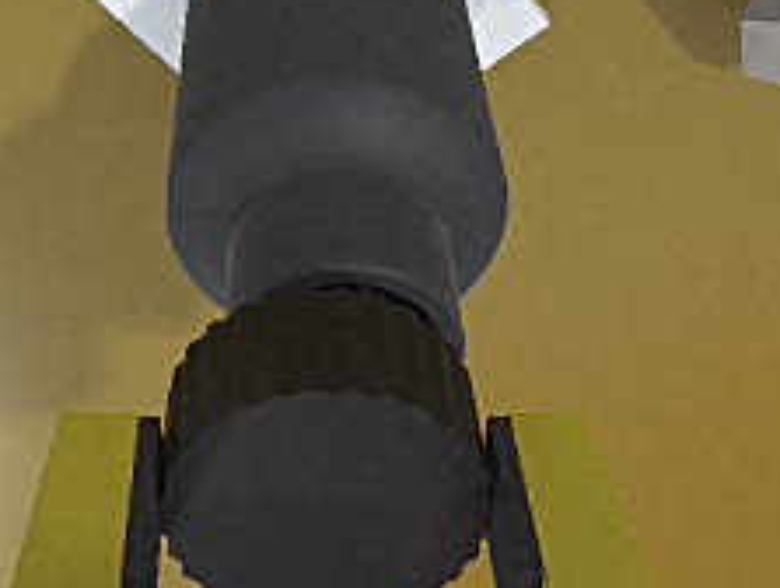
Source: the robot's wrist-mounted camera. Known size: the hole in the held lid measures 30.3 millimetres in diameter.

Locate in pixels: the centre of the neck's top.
(344, 357)
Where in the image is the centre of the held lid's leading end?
(319, 408)
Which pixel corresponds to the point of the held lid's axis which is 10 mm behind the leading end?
(323, 471)
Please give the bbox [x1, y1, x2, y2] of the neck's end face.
[228, 270, 460, 434]
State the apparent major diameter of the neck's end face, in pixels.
232
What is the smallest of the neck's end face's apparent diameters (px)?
164
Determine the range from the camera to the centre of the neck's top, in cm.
15.9 cm
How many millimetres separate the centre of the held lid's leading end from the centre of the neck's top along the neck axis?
9 mm
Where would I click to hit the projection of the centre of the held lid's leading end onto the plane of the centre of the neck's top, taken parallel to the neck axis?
(317, 353)
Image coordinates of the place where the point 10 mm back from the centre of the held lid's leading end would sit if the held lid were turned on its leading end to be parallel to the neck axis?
(321, 476)
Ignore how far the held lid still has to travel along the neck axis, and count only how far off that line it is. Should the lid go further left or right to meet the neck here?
right
